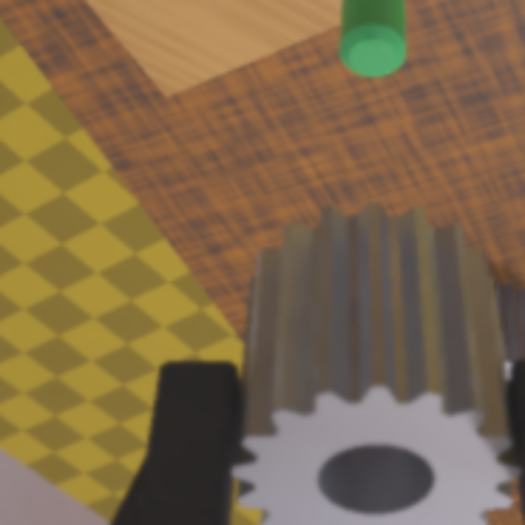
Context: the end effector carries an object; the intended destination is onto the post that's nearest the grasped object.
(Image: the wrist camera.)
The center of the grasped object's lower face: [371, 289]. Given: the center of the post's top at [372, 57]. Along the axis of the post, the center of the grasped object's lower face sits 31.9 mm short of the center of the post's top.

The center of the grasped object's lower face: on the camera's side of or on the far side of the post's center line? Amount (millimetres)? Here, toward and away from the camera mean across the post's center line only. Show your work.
Leading end at [371, 289], post at [372, 57]
Gap along the axis ≈ 31.9 mm
Pushed straight on, it lands at [372, 96]
Its miss has a component of 38.5 px away from the camera
Scale that way ≈ 5.74 px/mm
Offset = 38.5 / 5.74 = 6.7 mm
So: far side, 6.7 mm
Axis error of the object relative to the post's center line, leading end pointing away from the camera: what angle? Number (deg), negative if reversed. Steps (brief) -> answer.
If it were straight, the object would be seen about 51° from end-on
It's seen about 49° from end-on
Its back end leans 51 - 49 = 2° towards the camera, so its leading end points away from the camera
So: 2
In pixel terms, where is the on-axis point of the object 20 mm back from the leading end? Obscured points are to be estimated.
[375, 453]
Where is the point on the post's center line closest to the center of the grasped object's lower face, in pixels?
[371, 248]
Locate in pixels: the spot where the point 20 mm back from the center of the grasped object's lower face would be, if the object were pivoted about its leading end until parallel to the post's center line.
[369, 457]
